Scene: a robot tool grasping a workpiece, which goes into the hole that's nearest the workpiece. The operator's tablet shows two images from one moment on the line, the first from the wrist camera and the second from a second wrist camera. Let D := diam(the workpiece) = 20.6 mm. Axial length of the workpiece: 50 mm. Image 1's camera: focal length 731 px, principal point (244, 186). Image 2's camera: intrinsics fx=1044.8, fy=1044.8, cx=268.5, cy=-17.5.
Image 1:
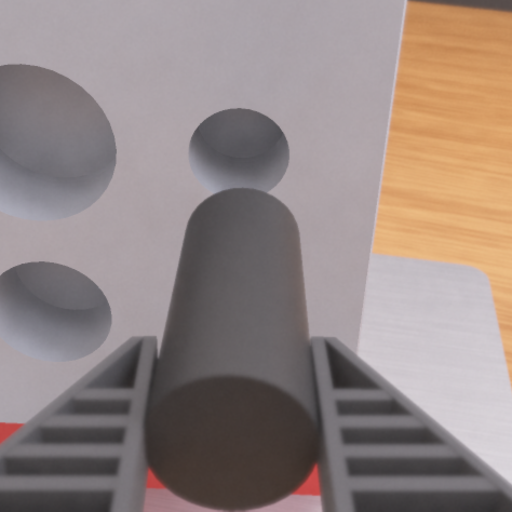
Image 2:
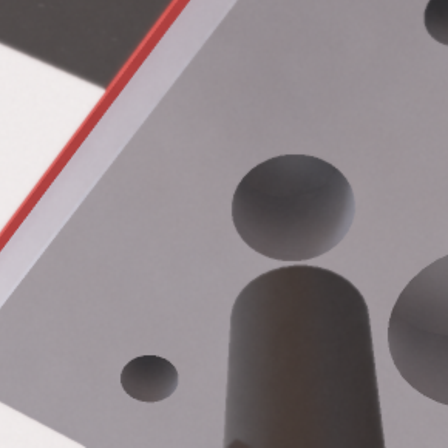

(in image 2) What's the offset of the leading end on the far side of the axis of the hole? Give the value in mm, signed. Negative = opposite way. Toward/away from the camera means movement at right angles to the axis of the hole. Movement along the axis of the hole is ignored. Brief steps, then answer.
Image 2: leading end at (299, 321), hole at (293, 208)
Image 1: leading end at (242, 240), hole at (238, 155)
Let g be the gap along the axis, d the offset away from image 2's camera, and s the offset to the right in image 2
s ≈ -0.7 mm
In image 2 it looks 16.3 mm out along the axis: 0.54 g + 0.84 d = 16.3
In image 1 it looks 15.0 mm out along the axis: 0.43 g - 0.65 d + 0.62 s = 15.0
Solving: g = 33.1 mm, d = -1.9 mm
So: -1.9
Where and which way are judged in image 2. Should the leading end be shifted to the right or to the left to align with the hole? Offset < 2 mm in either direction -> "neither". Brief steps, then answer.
Leading end at (299, 321), hole at (293, 208)
Gap along the axis ≈ 33.2 mm
Pushed straight in, it lands at (288, 200)
Its miss has a component of 4.1 px to the left
Scale that way ≈ 5.61 px/mm
Offset = 4.1 / 5.61 = 0.7 mm
So: neither
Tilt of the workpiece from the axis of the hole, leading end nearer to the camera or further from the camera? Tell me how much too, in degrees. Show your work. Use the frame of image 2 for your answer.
Leading end at (299, 321)
20 mm back along its center line: (303, 427)
If it were straight, that would be at (309, 420)
The difference has a component of 6.2 px further from the camera
At about 6.08 px/mm, that's 6.2 / 6.08 = 1.0 mm
Its back end leans asin(1.0 / 20) = 3° that way, so its leading end points nearer to the camera
So: Nearer, 3 deg
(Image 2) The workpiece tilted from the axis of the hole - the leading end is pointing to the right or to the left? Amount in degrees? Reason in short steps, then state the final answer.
Leading end at (299, 321)
20 mm back along its center line: (303, 427)
If it were straight, that would be at (309, 420)
The difference has a component of 6.5 px to the left
At about 7.67 px/mm, that's 6.5 / 7.67 = 0.8 mm
Its back end leans asin(0.8 / 20) = 2° that way, so its leading end points to the right
So: Right, 2 deg
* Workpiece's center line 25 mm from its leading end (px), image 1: (237, 320)
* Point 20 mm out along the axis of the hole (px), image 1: (235, 199)
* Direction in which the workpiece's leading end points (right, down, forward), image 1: [0.02, -0.41, 0.91]
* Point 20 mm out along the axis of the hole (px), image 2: (300, 276)
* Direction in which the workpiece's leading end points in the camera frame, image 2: [0.01, -0.39, 0.92]
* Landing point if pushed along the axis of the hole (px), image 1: (246, 159)
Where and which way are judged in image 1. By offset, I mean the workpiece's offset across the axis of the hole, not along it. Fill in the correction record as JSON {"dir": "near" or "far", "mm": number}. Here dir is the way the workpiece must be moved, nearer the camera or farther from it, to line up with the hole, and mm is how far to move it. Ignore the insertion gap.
{"dir": "near", "mm": 0.8}
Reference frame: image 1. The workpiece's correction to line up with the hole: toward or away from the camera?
Toward
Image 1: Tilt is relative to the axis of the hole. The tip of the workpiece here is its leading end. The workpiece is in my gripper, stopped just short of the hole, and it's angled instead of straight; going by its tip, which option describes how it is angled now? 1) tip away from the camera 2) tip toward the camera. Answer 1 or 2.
1
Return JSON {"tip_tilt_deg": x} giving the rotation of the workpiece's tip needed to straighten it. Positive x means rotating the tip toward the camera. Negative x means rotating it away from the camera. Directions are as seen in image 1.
{"tip_tilt_deg": 4}
